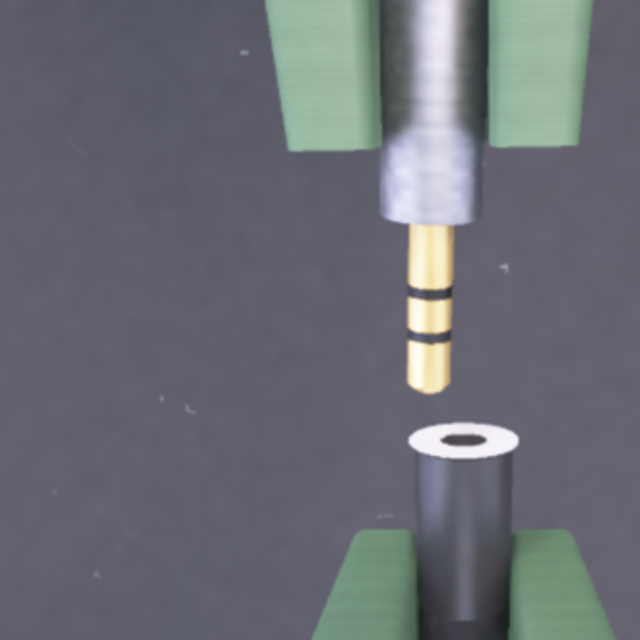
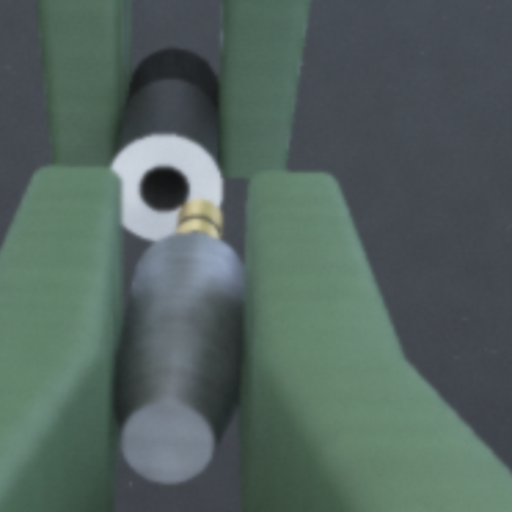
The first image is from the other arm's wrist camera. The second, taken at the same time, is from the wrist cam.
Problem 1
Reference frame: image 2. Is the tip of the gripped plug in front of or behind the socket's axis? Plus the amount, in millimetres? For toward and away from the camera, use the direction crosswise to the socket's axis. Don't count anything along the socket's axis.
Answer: Behind, 0.4 mm
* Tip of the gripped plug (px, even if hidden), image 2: (200, 217)
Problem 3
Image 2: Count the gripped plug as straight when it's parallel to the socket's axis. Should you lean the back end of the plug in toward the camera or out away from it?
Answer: away
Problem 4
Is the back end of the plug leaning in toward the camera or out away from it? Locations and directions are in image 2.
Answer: toward
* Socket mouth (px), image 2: (164, 188)
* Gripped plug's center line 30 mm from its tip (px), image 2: (176, 383)
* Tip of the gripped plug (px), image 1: (428, 387)
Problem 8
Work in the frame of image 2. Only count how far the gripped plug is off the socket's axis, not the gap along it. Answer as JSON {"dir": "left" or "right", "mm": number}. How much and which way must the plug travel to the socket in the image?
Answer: {"dir": "left", "mm": 3.0}
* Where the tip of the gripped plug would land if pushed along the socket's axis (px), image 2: (201, 196)
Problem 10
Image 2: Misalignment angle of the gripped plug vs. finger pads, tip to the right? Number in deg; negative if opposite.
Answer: 3
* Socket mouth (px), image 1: (463, 440)
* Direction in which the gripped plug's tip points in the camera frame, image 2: [0.05, -0.37, 0.93]
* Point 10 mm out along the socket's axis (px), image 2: (159, 240)
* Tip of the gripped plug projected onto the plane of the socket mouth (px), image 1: (429, 438)
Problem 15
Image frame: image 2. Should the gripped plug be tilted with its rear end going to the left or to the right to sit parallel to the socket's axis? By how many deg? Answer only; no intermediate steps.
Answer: Right, 2°
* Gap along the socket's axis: 4.4 mm
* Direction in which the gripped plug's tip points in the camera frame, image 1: [-0.03, 0.88, 0.48]
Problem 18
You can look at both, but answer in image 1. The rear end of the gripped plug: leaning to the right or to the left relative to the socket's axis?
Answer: Right
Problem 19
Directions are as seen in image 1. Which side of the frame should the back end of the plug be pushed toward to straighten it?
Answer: Left
